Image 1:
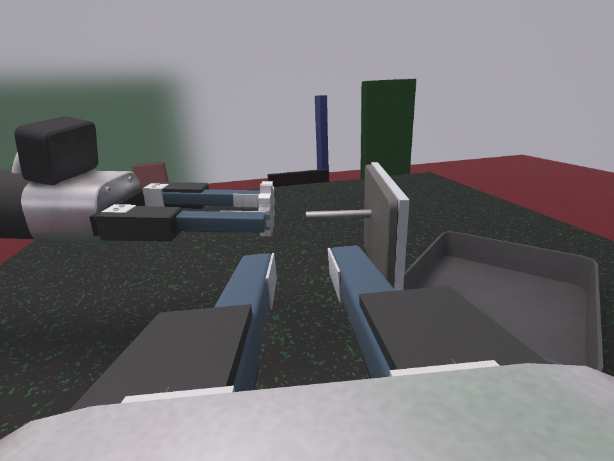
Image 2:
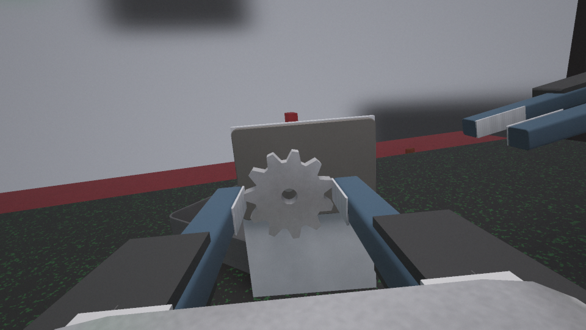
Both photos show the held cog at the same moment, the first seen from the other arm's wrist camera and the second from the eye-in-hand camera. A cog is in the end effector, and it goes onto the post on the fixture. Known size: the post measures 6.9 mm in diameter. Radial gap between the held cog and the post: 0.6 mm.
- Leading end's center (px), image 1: (272, 209)
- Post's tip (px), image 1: (306, 215)
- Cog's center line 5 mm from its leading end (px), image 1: (266, 209)
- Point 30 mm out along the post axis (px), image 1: (270, 216)
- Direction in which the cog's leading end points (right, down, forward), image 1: [1.00, 0.02, 0.00]
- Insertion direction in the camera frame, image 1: [1.00, -0.03, -0.05]
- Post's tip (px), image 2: (288, 186)
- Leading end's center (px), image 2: (289, 191)
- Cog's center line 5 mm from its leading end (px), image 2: (289, 194)
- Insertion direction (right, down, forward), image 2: [-0.02, -0.25, 0.97]
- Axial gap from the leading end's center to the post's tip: 27.5 mm
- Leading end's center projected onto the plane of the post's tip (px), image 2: (288, 176)
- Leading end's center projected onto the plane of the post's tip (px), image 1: (305, 208)
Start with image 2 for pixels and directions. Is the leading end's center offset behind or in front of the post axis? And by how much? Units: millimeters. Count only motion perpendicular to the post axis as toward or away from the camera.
6.7 mm in front
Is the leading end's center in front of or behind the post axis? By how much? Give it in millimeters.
6.7 mm in front
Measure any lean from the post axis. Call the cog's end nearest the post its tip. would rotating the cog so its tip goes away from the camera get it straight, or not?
no
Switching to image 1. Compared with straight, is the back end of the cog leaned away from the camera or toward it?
Toward the camera
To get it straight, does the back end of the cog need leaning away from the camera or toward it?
Away from the camera
